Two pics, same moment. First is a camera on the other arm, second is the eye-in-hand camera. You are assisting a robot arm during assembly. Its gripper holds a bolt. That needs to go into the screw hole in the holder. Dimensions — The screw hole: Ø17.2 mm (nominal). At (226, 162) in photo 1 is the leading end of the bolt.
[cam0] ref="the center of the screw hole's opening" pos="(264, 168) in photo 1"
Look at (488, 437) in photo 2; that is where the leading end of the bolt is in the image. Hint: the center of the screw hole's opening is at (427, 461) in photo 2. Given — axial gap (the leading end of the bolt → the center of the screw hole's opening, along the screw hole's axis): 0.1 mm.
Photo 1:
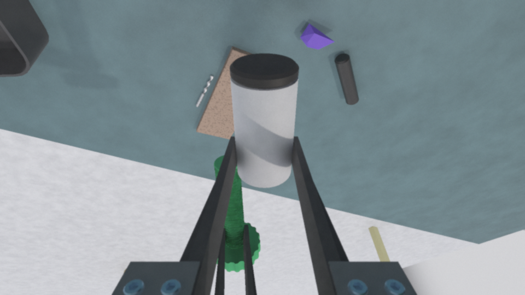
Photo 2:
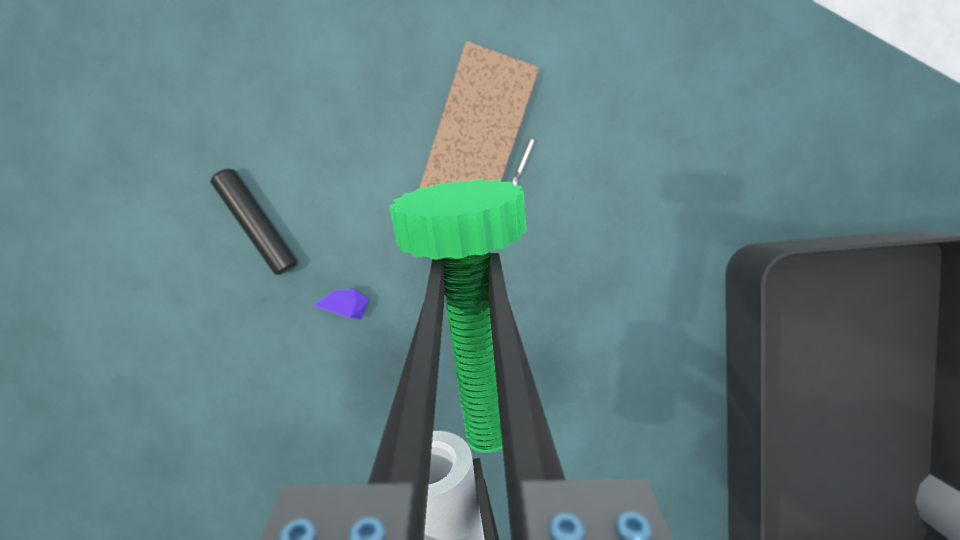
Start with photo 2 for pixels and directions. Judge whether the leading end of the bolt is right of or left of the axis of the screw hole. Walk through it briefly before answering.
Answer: Tip at (488, 437), screw hole at (427, 461)
Gap along the axis ≈ 0.1 mm
Pushed straight in, it lands at (488, 438)
Its miss has a component of 64.0 px right
Scale that way ≈ 2.86 px/mm
Offset = 64.0 / 2.86 = 22.4 mm
Answer: Right
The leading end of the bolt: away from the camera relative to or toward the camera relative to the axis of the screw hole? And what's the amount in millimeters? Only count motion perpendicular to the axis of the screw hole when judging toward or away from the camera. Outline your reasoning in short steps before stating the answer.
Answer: Photo 2: tip at (488, 437), screw hole at (427, 461)
Photo 1: tip at (226, 162), screw hole at (264, 168)
Let g be the gap along the axis, d the offset away from photo 2's camera, and s the offset to the right in photo 2
s ≈ 22.4 mm
In photo 2 it looks 2.6 mm out along the axis: 0.73 g + 0.68 d - 0.06 s = 2.6
In photo 1 it looks -3.9 mm out along the axis: 0.75 g - 0.66 d - 0.02 s = -3.9
Solving: g = 0.3 mm, d = 5.5 mm
Answer: Away, 5.5 mm
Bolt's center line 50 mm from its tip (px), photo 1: (232, 216)
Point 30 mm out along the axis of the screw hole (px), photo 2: (413, 390)
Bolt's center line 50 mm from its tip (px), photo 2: (472, 315)
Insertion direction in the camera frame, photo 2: [0.11, 0.91, 0.40]
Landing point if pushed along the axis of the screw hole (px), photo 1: (226, 162)
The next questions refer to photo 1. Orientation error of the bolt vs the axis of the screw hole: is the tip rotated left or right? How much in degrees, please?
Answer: 0°
